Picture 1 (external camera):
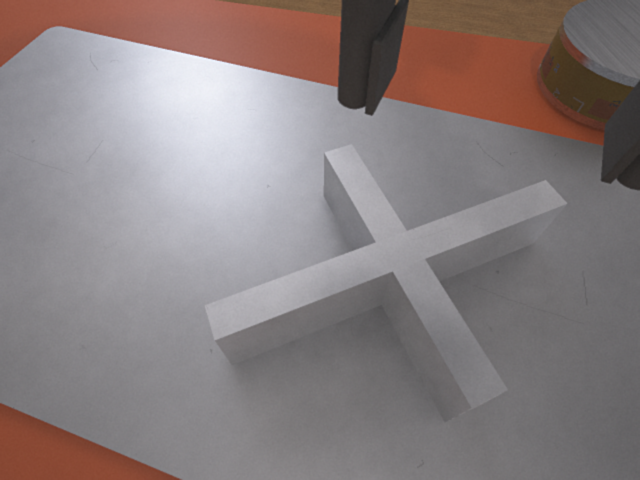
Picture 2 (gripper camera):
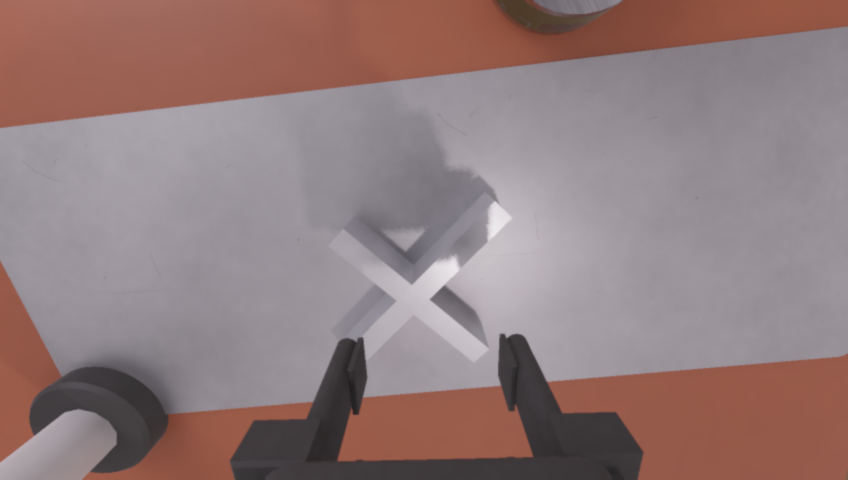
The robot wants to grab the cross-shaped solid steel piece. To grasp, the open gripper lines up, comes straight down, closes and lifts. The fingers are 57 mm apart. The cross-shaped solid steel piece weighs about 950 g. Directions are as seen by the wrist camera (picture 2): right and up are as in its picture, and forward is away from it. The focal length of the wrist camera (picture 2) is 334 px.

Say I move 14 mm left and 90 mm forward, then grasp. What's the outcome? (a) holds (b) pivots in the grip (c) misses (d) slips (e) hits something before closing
e
